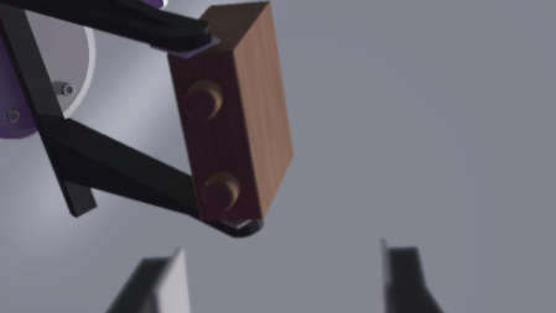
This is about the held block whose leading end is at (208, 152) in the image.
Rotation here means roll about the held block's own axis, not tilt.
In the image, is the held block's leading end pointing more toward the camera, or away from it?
Toward
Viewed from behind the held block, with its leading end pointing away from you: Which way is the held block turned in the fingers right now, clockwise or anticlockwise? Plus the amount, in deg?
Anticlockwise, 4.4 deg
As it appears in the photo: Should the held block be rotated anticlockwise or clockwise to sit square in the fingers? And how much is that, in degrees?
Anticlockwise, 4.4 deg
